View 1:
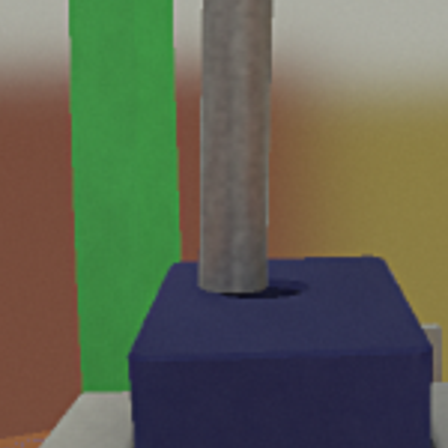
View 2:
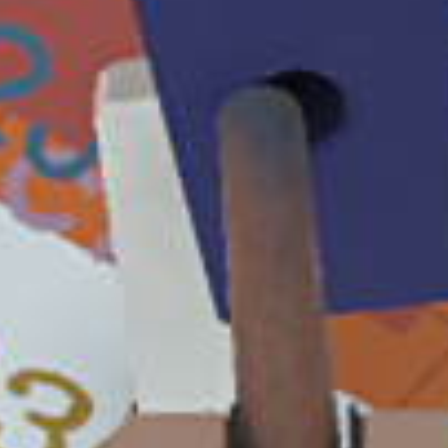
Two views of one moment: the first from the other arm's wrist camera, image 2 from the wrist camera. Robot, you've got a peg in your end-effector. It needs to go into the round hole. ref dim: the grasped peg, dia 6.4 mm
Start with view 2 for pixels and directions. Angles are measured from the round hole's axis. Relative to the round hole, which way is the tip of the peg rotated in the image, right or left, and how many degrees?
Left, 3 degrees
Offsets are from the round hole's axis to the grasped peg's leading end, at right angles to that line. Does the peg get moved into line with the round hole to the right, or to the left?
right
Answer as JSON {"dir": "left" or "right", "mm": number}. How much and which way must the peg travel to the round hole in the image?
{"dir": "right", "mm": 2.9}
